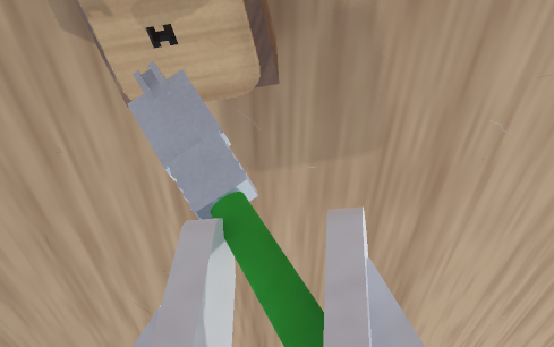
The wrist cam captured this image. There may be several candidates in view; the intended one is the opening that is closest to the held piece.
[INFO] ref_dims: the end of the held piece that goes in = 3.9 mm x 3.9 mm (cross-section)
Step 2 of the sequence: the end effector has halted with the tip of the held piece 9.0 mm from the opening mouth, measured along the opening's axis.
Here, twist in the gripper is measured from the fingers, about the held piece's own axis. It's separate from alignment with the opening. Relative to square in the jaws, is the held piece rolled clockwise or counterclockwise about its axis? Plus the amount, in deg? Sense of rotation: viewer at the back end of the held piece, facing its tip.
counterclockwise, 8 deg

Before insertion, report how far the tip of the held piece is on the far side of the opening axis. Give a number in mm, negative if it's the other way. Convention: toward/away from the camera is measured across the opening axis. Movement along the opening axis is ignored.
0.5

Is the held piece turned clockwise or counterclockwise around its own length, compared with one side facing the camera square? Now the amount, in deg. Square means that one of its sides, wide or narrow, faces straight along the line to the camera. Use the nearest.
counterclockwise, 3 deg

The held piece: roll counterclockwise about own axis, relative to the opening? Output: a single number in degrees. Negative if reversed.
9

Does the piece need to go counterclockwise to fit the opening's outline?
No

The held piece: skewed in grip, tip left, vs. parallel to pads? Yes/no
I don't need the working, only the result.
yes

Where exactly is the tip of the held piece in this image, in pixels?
(148, 74)

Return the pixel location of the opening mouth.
(162, 36)

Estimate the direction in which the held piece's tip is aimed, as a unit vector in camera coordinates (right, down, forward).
[-0.49, -0.74, 0.45]

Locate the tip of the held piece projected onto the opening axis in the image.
(160, 73)

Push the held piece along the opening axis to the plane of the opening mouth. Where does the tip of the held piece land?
(150, 37)
